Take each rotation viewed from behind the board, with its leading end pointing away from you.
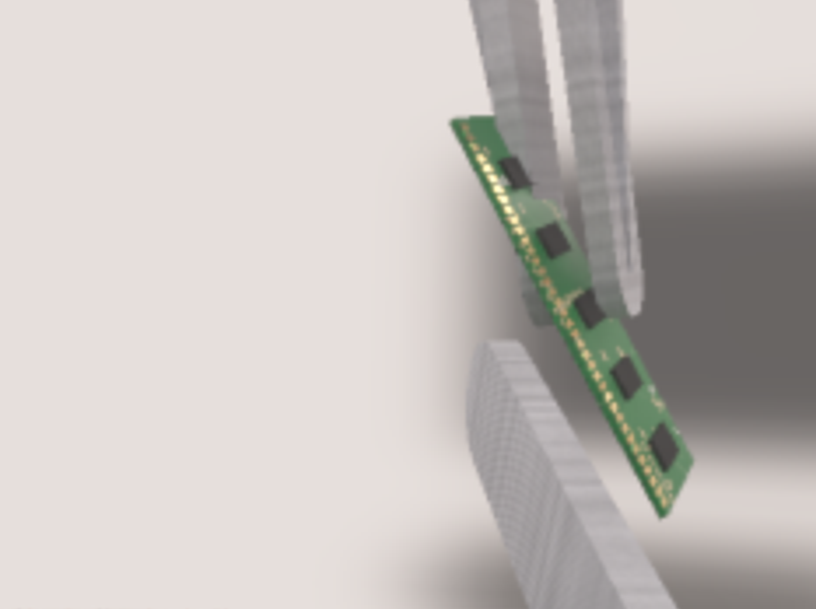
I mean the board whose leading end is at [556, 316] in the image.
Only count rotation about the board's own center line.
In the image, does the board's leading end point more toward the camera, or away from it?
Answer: toward
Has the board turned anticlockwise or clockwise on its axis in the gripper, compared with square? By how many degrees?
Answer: clockwise, 19°
